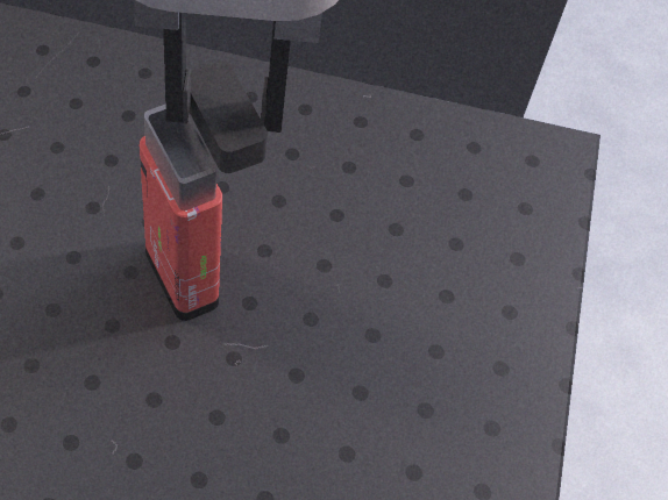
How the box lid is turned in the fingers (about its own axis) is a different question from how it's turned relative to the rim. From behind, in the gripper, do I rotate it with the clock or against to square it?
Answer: with
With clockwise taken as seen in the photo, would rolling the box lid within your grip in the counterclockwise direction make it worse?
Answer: Yes
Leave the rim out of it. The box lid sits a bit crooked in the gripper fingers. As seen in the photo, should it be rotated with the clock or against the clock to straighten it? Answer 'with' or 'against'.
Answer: with
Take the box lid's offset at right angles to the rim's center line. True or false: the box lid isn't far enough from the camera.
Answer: False
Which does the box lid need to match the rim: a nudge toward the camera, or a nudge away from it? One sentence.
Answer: It needs a nudge toward the camera.
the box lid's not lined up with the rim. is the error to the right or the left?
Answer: to the right
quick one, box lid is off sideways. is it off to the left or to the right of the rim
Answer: to the right
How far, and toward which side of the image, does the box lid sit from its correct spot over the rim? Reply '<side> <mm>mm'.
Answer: right 20.3mm
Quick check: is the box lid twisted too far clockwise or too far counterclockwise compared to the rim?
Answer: clockwise
